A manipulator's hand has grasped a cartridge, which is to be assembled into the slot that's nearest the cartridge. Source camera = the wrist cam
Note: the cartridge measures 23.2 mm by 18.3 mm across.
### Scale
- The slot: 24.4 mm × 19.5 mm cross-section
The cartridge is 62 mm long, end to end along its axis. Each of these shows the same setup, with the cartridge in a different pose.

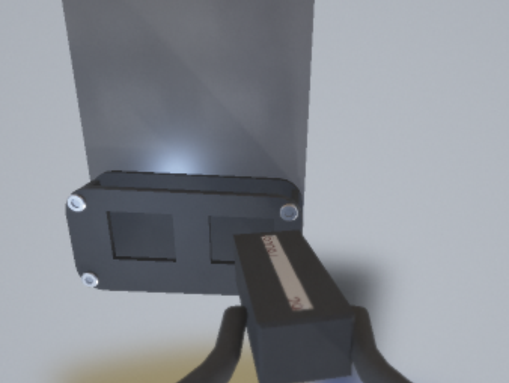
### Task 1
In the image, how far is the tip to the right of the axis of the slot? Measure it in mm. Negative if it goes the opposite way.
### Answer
10.2
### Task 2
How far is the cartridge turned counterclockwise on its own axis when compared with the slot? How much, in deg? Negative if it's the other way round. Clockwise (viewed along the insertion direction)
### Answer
3
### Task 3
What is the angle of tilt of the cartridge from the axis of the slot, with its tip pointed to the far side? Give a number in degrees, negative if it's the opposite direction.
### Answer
5
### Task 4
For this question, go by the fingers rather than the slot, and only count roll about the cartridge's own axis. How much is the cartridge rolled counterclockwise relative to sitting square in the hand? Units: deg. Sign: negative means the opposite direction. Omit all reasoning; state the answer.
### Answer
0
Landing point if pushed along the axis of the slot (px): [269, 241]
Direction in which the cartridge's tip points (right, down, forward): [-0.22, -0.41, 0.88]
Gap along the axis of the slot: 13.1 mm

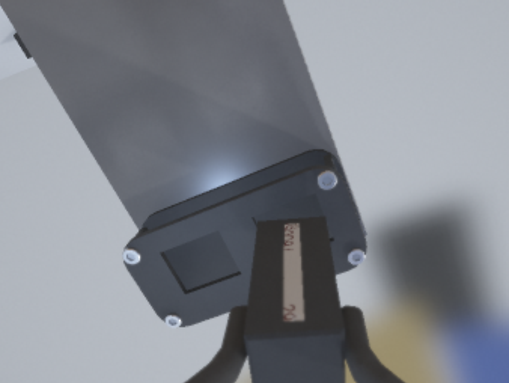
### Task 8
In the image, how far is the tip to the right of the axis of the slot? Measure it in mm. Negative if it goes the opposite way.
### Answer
0.1
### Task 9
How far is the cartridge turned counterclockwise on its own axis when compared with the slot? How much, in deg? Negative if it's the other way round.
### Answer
-18
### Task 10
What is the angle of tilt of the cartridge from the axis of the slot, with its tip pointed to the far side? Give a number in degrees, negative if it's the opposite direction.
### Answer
-3
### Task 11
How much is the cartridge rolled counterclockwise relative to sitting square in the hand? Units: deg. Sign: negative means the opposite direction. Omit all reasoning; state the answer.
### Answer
4
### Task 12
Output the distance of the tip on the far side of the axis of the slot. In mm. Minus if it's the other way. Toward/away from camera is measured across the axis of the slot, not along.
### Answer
1.9
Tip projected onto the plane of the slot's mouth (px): [293, 234]
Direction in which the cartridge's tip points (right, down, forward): [-0.03, -0.53, 0.84]
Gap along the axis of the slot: 6.3 mm

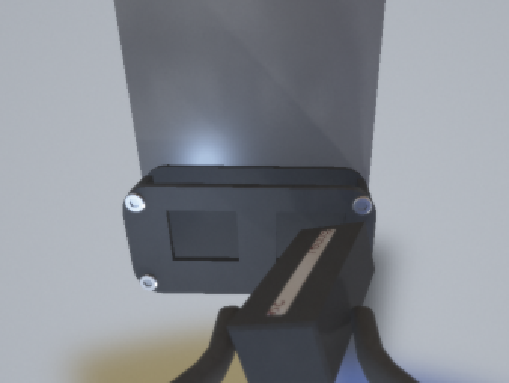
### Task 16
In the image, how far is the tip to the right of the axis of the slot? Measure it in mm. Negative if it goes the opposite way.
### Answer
9.7
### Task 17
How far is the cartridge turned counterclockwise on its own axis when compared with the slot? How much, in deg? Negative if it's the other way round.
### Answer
16
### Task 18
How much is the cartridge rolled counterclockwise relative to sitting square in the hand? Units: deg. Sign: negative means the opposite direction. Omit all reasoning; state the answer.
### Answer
15
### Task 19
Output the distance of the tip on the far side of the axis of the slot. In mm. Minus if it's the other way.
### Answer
3.5
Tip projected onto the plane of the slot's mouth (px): [337, 243]
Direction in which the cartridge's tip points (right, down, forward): [0.30, -0.47, 0.83]
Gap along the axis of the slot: 3.8 mm

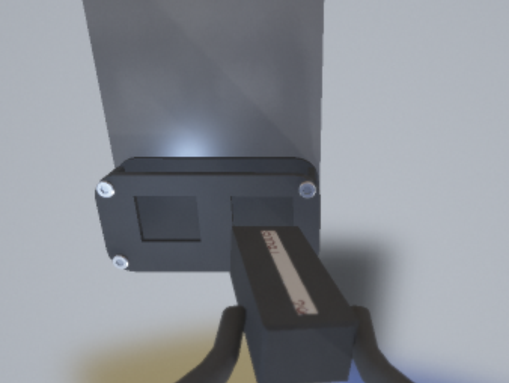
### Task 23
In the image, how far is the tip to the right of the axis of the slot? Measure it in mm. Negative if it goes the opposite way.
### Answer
2.2
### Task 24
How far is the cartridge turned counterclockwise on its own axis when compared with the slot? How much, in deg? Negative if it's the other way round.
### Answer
-6
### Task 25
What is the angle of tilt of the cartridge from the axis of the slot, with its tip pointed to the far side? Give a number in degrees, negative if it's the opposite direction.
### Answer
3
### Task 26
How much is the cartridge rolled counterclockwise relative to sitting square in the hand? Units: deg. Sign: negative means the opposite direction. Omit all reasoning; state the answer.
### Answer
-6
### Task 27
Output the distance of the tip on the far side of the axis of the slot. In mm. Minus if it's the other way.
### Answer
0.8
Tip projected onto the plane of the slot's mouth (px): [267, 222]
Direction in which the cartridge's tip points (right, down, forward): [-0.24, -0.46, 0.85]
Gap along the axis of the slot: 24.8 mm

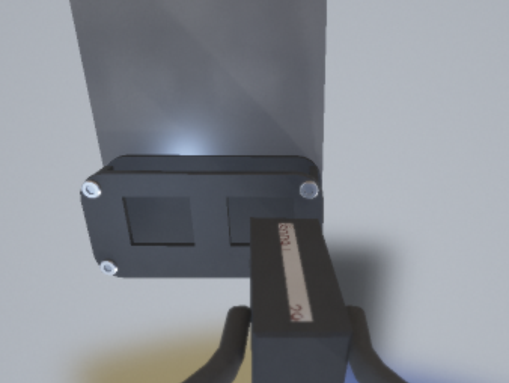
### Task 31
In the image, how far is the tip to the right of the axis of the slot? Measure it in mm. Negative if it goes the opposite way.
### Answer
8.7
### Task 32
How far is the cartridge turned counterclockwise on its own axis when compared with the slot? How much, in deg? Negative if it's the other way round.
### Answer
-4
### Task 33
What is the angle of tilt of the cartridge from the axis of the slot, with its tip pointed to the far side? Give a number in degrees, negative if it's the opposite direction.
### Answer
-3
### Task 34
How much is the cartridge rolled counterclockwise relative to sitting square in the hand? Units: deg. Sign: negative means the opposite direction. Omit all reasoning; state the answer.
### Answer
-4
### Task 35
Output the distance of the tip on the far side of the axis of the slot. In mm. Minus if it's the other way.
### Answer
1.0
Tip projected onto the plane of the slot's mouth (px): [284, 228]
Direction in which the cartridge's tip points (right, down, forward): [-0.10, -0.54, 0.84]
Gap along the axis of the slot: 11.3 mm
